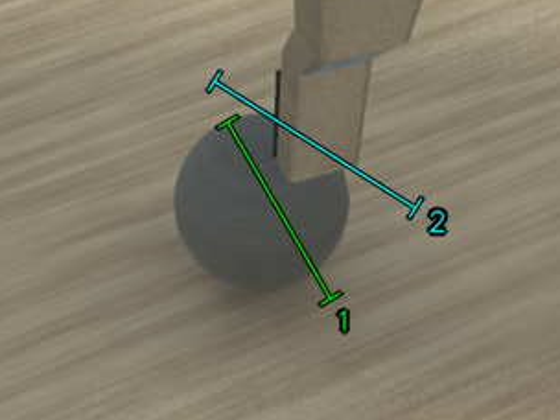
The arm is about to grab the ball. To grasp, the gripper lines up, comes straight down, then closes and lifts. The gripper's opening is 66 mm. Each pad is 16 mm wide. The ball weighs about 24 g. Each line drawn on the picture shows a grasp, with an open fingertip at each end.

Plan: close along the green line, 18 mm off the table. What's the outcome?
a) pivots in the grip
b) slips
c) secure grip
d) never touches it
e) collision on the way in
c
